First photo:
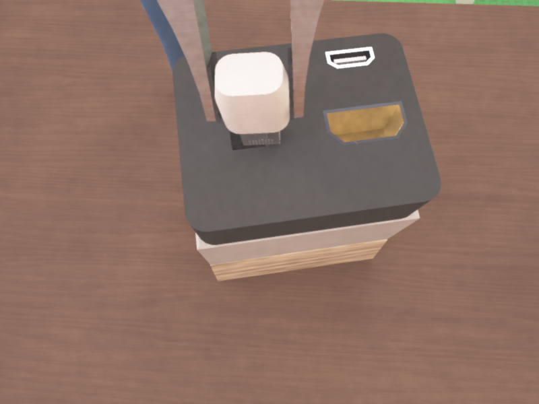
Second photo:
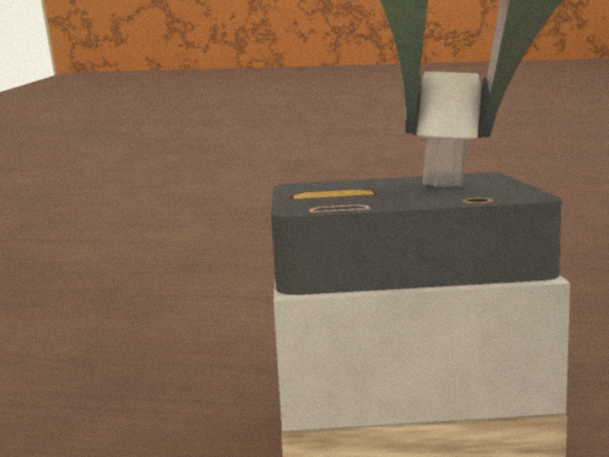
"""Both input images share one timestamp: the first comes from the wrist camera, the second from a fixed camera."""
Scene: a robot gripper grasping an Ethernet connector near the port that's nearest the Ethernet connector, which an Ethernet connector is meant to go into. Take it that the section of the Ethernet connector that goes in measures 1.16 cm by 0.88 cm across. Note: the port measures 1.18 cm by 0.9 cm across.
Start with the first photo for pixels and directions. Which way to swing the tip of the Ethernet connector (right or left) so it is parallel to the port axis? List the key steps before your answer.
Tip at (261, 135)
30 mm back along its center line: (250, 84)
If it were straight, that would be at (262, 80)
The difference has a component of 11.3 px left
At about 4.07 px/mm, that's 11.3 / 4.07 = 2.8 mm
Its rear end leans asin(2.8 / 30) = 5° that way, so its tip points right
Final answer: Left
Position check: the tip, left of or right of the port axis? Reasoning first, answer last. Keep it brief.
Tip at (261, 135), port at (249, 138)
Gap along the axis ≈ 0.7 mm
Pushed straight in, it lands at (261, 136)
Its miss has a component of 12.7 px right
Scale that way ≈ 3.13 px/mm
Offset = 12.7 / 3.13 = 4.1 mm
Final answer: Right
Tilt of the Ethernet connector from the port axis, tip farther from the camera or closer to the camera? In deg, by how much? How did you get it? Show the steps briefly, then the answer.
If it were straight, the Ethernet connector would be seen about 26° from end-on
It's seen about 25° from end-on
Its rear end leans 26 - 25 = 1° closer to the camera, so its tip points farther from the camera
Final answer: Farther, 1°
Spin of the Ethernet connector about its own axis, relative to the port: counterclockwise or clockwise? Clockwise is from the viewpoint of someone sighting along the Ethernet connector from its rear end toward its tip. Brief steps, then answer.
Across its tip, its midline runs from (243, 136) to (279, 134)
Matched to the port, that would run from (243, 138) to (279, 132)
So it's rolled about 8° clockwise
Final answer: Clockwise
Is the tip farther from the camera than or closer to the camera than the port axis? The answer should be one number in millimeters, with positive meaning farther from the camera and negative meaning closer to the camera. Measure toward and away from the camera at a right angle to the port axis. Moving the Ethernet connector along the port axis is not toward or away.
0.6
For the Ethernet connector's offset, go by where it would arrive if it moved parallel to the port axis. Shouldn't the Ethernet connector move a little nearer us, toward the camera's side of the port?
Yes
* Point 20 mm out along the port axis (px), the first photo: (247, 105)
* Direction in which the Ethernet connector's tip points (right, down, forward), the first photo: [0.07, 0.26, 0.96]
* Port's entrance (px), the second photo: (454, 186)
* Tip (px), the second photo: (442, 185)
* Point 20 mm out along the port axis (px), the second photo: (454, 122)
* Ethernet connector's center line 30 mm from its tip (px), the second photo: (450, 88)
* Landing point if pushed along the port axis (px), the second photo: (442, 187)
